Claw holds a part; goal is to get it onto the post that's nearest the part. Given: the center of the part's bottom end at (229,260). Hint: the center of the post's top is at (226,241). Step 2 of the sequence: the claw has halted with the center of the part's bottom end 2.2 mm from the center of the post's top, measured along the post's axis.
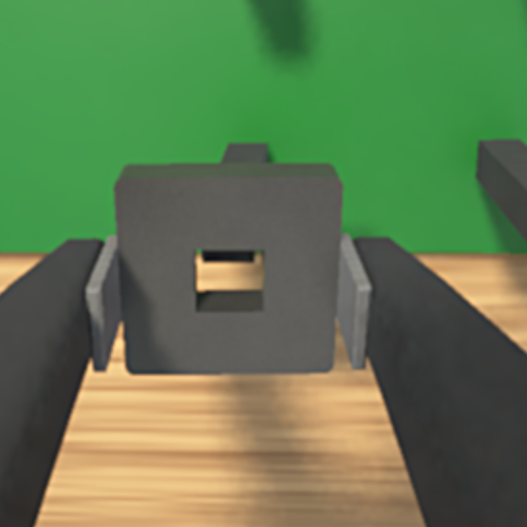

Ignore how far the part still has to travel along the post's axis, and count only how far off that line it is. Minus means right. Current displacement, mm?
-1.4 mm

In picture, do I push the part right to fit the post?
No

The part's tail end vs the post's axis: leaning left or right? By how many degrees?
right, 6.1°

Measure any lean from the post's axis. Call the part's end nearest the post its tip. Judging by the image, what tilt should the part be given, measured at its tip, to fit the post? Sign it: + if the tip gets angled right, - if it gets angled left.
6.1°

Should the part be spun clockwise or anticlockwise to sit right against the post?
anticlockwise

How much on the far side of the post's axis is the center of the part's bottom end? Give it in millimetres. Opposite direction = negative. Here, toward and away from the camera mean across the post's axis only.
2.5

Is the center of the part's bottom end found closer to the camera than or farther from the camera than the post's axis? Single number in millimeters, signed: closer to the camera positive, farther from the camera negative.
-2.5
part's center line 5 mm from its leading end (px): (229,273)
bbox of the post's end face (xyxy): [203, 221, 248, 260]
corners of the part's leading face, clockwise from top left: (120,163), (336,162), (327,348), (131,350)
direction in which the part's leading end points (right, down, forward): [-0.02, -0.32, 0.95]
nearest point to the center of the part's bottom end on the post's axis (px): (224,246)
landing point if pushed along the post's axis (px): (230,255)
